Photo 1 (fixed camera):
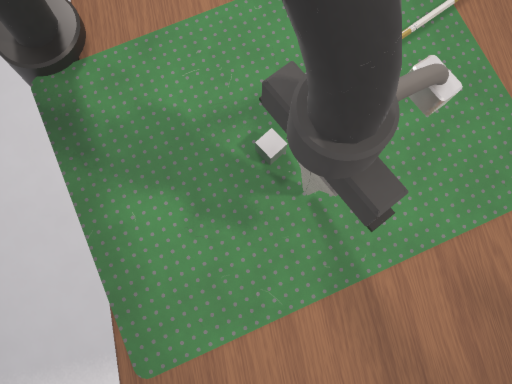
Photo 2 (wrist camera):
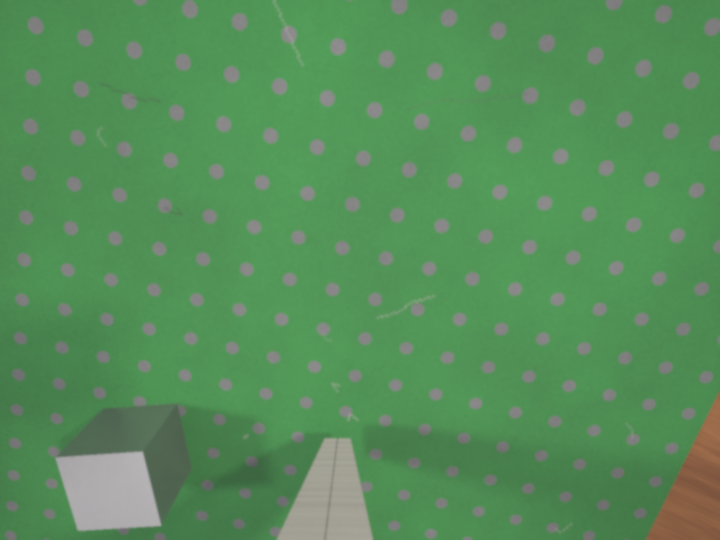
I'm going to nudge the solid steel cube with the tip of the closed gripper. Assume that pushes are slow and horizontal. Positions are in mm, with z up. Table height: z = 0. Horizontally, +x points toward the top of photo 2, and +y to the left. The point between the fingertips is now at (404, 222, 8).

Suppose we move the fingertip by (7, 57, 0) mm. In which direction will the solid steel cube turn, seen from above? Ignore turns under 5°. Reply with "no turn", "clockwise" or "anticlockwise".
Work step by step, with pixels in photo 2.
The push goes from (338, 451) to (129, 426).
In photo 2, it goes mostly left.
The center of mass is at (130, 463). Projected to the push's height, it's at (134, 457).
The push's line passes above the center of mass.
Pushing left, above the center of mass, turns it counterclockwise.
Answer: anticlockwise
